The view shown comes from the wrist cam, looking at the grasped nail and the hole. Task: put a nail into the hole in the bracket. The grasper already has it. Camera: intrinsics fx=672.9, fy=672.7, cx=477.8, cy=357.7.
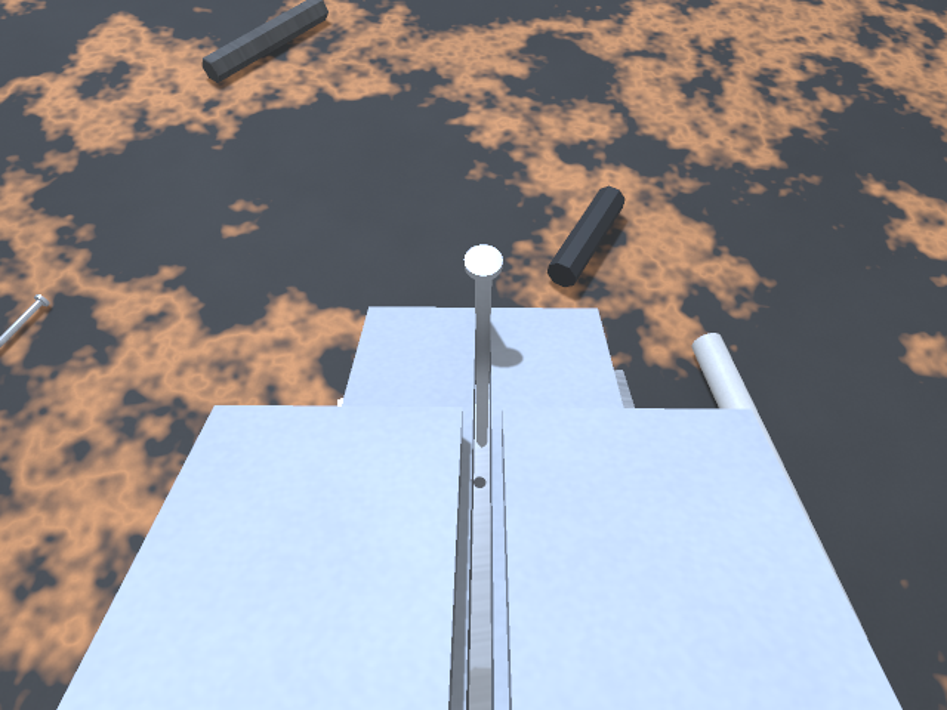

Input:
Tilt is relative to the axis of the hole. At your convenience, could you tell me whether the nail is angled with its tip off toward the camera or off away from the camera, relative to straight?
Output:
Away

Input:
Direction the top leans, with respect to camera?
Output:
Toward the camera.

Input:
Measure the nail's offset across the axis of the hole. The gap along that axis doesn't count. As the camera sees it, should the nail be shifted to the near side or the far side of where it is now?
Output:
the far side

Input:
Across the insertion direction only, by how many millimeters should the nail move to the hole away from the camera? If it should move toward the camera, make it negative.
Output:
+0.7 mm

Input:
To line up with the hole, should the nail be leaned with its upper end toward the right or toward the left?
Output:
Its upper end should be leaned toward the right.

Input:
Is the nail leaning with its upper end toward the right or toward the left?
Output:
Its upper end is leaning toward the left.
